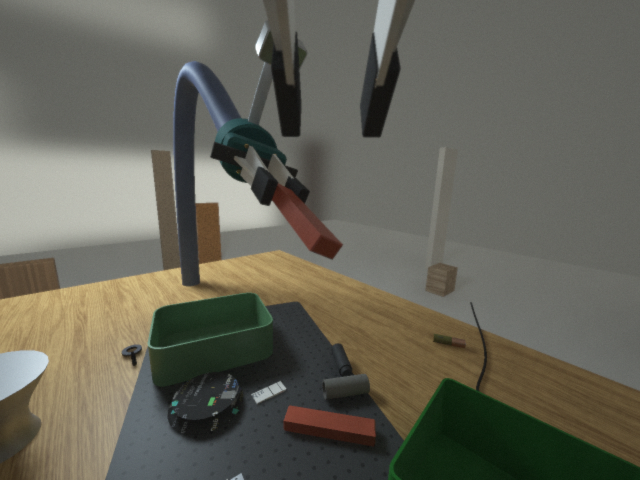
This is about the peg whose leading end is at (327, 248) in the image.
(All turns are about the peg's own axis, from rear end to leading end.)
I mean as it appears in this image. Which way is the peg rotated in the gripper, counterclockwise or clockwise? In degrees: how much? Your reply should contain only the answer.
clockwise, 12°
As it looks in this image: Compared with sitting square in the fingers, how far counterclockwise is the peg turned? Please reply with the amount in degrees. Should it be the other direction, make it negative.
-12
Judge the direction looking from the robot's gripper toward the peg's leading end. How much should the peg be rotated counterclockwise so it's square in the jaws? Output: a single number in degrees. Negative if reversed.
-12
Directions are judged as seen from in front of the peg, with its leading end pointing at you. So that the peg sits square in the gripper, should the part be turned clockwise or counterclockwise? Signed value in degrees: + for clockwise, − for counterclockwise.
-12
